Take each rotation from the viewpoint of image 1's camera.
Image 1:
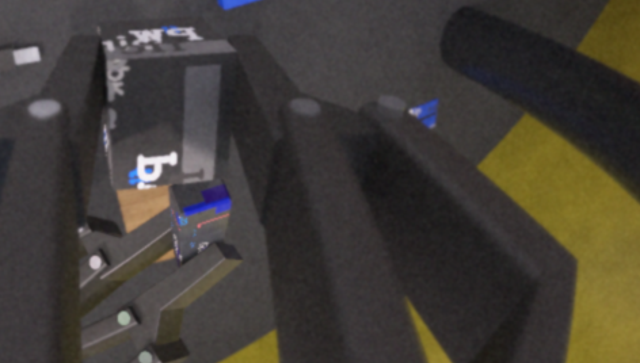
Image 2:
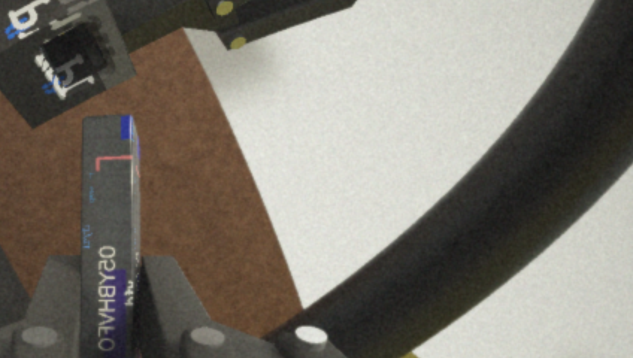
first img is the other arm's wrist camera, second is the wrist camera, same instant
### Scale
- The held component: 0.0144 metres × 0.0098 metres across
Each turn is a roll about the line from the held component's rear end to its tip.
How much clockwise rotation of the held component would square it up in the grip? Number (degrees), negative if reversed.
-11
